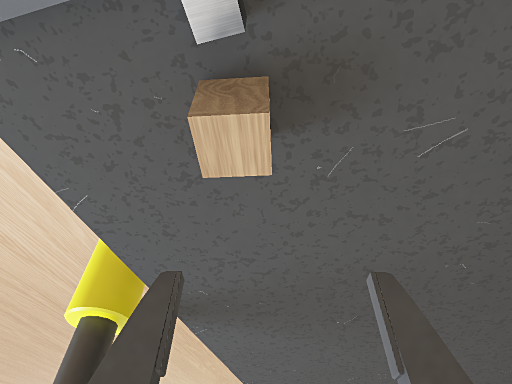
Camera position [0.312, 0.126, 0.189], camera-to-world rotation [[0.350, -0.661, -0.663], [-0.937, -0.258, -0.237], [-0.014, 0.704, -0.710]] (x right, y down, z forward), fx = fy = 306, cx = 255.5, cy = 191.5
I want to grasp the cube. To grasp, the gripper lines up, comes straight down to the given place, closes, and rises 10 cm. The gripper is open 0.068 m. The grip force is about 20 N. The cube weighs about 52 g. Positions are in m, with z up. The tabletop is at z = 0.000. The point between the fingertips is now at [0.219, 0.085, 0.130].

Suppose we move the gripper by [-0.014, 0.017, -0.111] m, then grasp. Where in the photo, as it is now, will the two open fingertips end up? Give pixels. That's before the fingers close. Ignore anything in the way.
[183, 125] and [289, 125]

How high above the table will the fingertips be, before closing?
0.019 m

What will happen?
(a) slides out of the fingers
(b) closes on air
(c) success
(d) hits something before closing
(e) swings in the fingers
c
